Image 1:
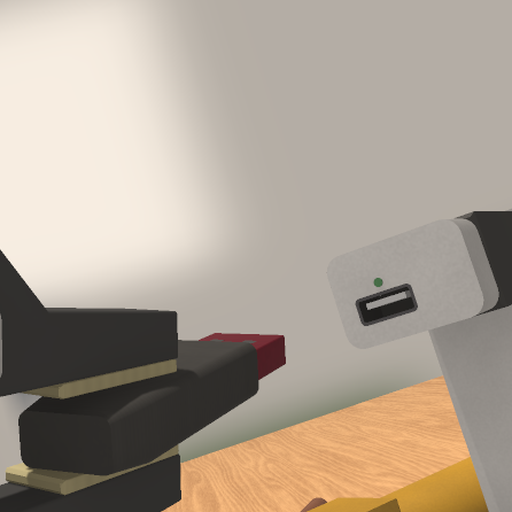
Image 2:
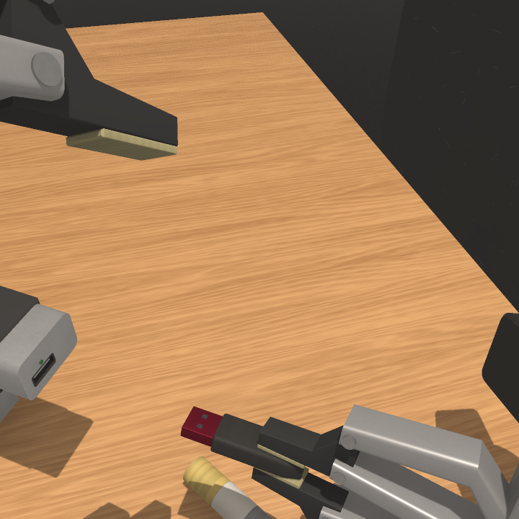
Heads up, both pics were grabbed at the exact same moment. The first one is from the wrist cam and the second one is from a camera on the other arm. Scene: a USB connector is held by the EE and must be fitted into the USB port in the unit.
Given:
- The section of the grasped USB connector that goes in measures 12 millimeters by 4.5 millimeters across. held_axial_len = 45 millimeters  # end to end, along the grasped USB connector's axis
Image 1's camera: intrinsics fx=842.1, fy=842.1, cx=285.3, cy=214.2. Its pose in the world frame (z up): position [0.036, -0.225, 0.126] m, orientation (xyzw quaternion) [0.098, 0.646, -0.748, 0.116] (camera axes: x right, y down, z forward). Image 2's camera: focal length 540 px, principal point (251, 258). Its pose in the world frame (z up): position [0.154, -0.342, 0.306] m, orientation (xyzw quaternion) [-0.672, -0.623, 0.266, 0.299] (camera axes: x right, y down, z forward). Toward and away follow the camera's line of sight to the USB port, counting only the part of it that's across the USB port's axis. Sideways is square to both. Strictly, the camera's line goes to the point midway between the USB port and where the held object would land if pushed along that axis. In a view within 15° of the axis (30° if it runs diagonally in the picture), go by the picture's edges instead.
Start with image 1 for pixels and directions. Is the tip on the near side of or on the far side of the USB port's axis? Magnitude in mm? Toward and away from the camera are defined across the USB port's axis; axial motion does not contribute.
near side, 0.6 mm
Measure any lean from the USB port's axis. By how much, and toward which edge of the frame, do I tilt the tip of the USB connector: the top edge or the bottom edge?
5° toward the bottom edge
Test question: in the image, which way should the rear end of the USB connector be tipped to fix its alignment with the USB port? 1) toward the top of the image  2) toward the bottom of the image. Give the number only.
1
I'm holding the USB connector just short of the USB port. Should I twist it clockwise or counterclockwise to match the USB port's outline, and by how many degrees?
Counterclockwise, 18 degrees.
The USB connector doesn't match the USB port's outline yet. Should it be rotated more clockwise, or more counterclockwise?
It should be rotated more counterclockwise.
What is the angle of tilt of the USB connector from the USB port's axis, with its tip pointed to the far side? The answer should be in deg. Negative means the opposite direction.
3
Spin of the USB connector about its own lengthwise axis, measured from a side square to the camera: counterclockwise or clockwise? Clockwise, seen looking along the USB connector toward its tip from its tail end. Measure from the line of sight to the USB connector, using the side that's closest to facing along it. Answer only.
clockwise
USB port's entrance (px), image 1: (386, 305)
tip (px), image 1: (249, 348)
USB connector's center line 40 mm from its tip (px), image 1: (94, 427)
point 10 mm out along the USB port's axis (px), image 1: (369, 309)
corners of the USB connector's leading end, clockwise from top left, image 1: (213, 332), (285, 334), (286, 364), (215, 361)
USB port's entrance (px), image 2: (44, 369)
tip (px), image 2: (187, 420)
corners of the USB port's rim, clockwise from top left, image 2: (52, 354), (54, 361), (35, 385), (32, 378)
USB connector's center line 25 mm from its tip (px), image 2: (251, 443)
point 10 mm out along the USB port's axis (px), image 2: (65, 377)
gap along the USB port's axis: 62.0 mm
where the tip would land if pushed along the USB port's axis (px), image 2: (45, 369)
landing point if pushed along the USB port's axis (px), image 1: (389, 307)
